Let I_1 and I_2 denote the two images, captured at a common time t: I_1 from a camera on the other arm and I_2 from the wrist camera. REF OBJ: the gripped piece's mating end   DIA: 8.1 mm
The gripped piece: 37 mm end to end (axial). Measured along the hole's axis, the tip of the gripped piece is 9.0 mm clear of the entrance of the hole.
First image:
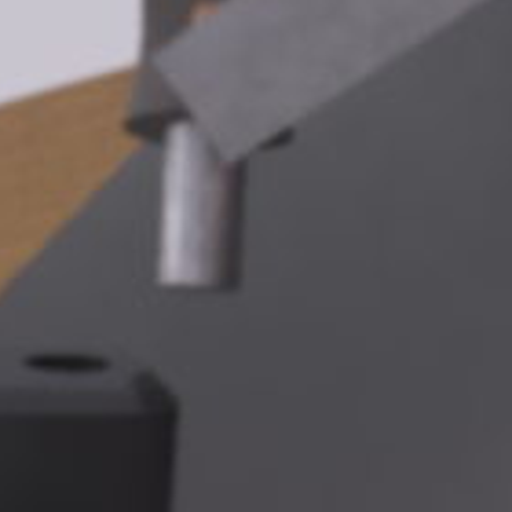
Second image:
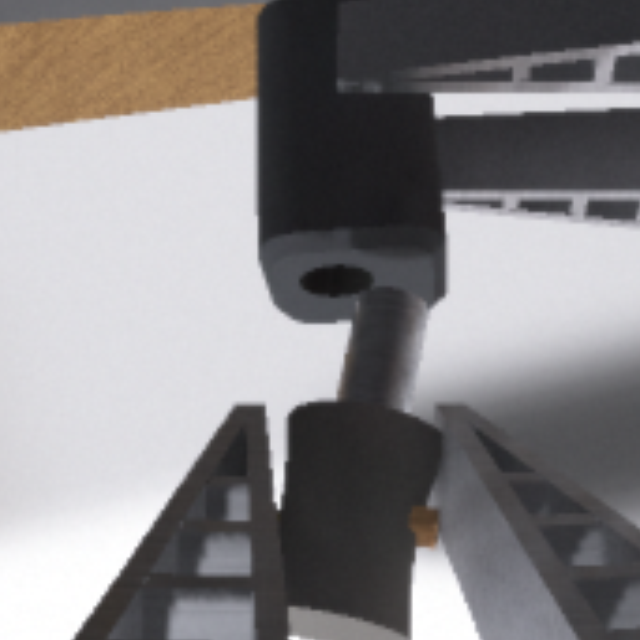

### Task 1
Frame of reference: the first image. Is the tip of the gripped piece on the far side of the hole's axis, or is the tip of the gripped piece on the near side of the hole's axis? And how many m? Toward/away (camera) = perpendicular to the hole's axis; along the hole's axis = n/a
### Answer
0.005 m to the near side
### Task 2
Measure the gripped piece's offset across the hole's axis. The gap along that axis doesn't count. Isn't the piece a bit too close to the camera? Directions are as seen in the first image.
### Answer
Yes
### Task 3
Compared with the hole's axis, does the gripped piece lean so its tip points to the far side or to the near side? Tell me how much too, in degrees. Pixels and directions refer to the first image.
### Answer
13° to the near side
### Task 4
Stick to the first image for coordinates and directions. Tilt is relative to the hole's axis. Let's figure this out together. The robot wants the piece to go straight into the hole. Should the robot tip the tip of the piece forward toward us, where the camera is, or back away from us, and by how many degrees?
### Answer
Back away from us, 13 degrees.
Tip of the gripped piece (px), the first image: [199, 289]
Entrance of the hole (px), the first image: [67, 362]
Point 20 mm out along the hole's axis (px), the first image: [72, 169]
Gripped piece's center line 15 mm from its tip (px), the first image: [207, 139]
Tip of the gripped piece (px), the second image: [393, 304]
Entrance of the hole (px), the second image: [336, 281]
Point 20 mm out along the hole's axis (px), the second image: [342, 434]
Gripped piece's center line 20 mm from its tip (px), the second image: [359, 470]
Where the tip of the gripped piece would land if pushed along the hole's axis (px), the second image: [388, 233]
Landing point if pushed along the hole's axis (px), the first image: [194, 378]
